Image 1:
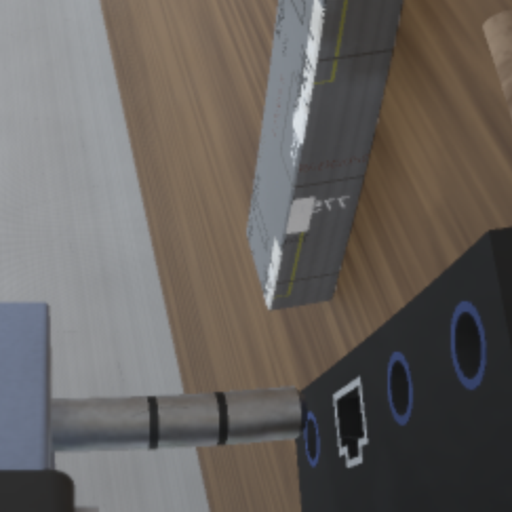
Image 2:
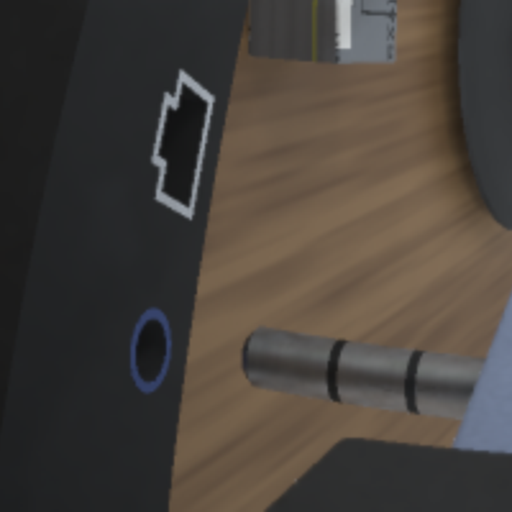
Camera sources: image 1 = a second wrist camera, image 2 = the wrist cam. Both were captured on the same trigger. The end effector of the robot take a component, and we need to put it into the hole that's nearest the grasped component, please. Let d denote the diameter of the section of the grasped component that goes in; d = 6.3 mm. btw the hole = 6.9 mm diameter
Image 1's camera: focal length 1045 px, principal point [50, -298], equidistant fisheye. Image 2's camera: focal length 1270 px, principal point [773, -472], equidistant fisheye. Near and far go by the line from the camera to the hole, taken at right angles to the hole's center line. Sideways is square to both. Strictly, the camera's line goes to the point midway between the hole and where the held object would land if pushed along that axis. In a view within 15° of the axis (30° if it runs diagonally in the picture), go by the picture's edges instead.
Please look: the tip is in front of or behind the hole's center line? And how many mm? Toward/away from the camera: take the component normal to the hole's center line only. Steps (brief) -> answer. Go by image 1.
Image 1: tip at [302, 411], hole at [399, 388]
Image 2: tip at [250, 355], hole at [150, 350]
Let g be the gap along the axis, d the offset away from image 1's camera, and s the offset downward in image 1
s ≈ 1.3 mm
In image 1 it looks 11.0 mm out along the axis: 0.95 g + 0.31 d = 11.0
In image 2 it looks -1.5 mm across the axis (down is positive): -0.98 d - 0.18 s = -1.5
Solving: g = 11.2 mm, d = 1.3 mm
Final answer: behind, 1.3 mm
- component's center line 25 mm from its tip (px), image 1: [78, 424]
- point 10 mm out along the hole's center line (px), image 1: [314, 399]
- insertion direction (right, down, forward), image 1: [1.00, 0.00, 0.01]
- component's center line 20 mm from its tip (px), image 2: [450, 386]
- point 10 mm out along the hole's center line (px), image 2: [241, 368]
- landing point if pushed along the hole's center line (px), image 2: [148, 335]
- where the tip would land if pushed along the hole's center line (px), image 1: [397, 399]
